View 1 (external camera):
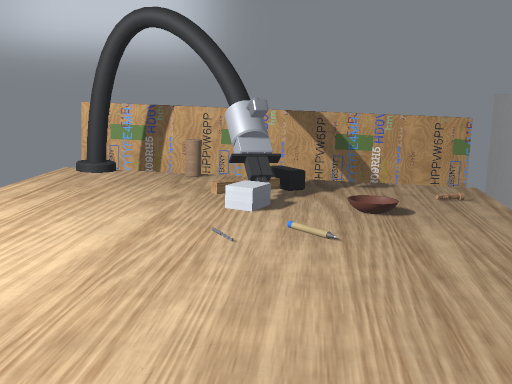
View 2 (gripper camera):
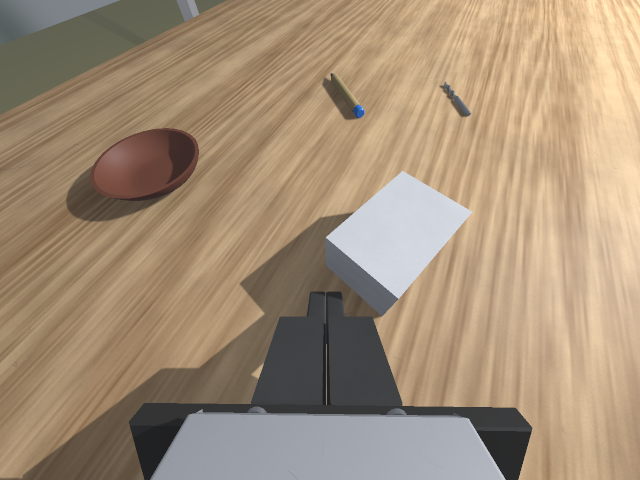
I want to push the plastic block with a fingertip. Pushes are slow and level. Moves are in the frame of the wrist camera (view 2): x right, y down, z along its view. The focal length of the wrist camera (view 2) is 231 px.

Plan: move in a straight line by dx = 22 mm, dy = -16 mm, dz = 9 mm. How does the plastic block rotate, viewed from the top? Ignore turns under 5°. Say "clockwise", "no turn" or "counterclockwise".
no turn

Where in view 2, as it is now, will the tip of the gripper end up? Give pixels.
(359, 270)

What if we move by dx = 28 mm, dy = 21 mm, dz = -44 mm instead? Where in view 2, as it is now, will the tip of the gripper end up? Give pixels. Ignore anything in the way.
(398, 378)

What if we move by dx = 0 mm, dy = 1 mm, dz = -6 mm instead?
(326, 302)
